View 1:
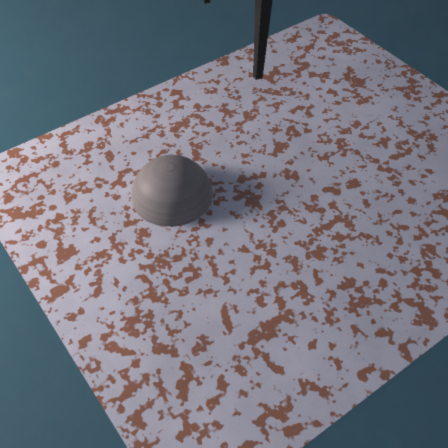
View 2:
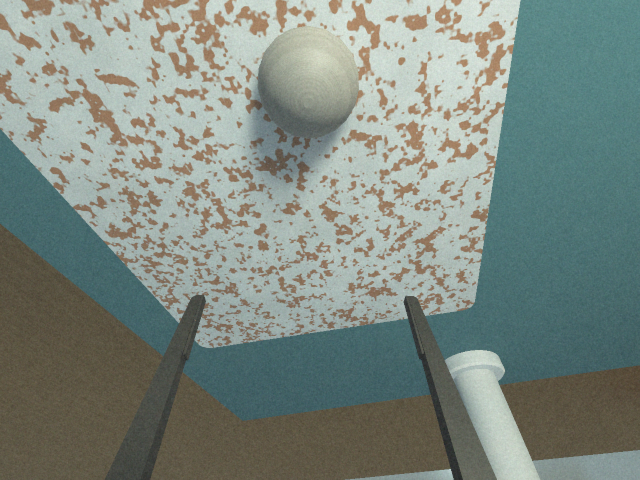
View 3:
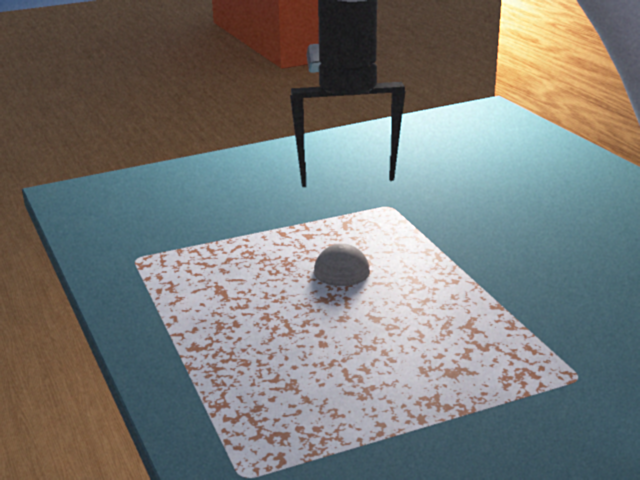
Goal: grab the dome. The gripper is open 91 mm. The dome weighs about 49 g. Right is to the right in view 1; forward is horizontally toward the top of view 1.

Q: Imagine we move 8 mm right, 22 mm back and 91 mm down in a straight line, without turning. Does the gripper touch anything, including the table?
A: No
